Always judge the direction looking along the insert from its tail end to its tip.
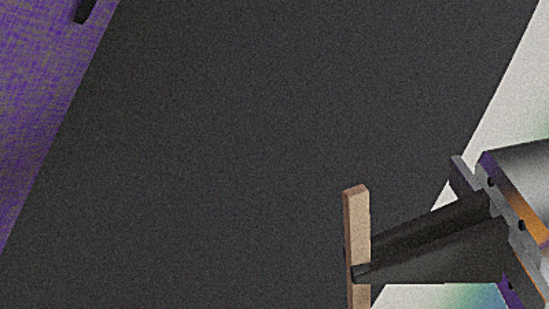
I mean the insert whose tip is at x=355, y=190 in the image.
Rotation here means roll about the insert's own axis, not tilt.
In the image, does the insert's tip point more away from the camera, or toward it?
toward
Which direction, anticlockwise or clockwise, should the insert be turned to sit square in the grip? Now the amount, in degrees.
anticlockwise, 12°
